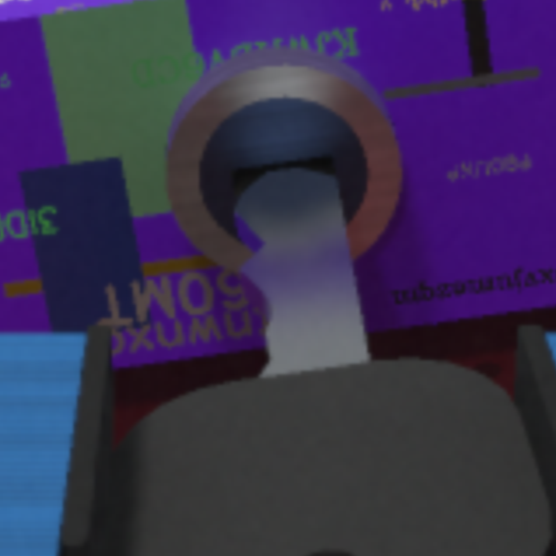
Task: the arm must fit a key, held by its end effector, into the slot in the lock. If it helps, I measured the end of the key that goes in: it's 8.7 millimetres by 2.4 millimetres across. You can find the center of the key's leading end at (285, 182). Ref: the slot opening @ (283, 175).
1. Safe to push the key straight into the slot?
Yes. It's lined up and straight, so push it straight in.
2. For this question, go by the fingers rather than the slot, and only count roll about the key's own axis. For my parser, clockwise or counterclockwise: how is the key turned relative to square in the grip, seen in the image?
counterclockwise
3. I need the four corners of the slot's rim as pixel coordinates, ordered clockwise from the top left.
(230, 169), (332, 154), (336, 181), (234, 196)
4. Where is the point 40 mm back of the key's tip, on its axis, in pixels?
(315, 456)
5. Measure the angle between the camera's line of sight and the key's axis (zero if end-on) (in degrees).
25°
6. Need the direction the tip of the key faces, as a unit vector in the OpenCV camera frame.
[0.00, -0.26, 0.97]
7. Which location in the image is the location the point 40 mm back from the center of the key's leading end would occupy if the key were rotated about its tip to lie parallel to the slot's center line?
(312, 462)
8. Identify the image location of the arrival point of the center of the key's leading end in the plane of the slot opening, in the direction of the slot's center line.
(284, 175)
